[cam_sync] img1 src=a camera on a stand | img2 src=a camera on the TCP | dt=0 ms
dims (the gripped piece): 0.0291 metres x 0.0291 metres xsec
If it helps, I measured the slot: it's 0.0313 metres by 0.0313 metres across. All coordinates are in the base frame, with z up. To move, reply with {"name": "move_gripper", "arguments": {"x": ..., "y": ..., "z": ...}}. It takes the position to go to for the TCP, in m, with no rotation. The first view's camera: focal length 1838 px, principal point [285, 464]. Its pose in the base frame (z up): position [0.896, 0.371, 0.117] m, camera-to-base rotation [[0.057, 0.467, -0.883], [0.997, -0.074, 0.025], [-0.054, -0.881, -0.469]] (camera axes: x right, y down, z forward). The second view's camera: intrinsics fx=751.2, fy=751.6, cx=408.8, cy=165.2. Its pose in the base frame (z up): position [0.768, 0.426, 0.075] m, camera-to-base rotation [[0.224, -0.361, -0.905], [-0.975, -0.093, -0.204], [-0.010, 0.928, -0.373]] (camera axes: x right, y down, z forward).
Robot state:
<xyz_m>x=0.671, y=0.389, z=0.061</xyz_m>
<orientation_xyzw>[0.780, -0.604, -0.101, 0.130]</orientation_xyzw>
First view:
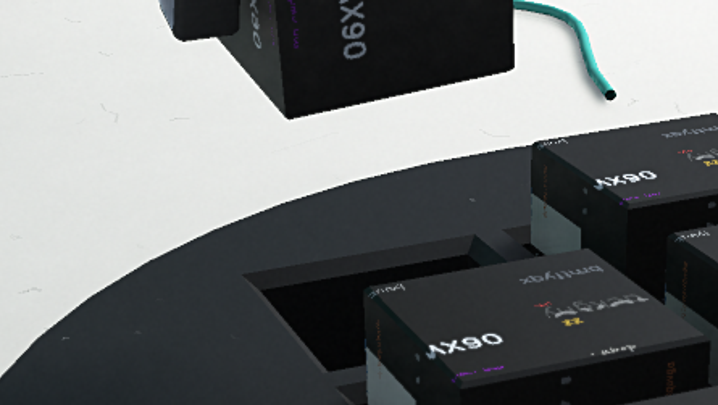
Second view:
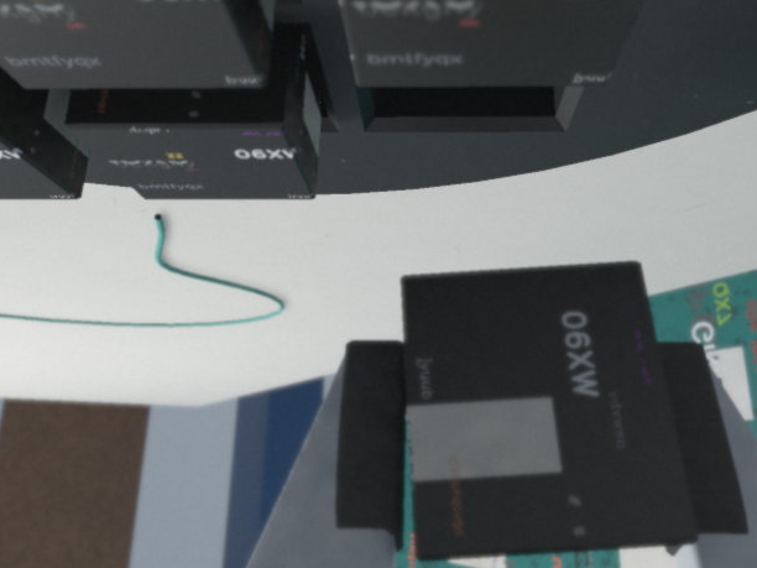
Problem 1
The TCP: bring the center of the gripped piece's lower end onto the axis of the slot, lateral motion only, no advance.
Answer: {"name": "move_gripper", "arguments": {"x": 0.670, "y": 0.394, "z": 0.061}}

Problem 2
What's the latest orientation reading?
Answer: [0.780, -0.604, -0.101, 0.130]
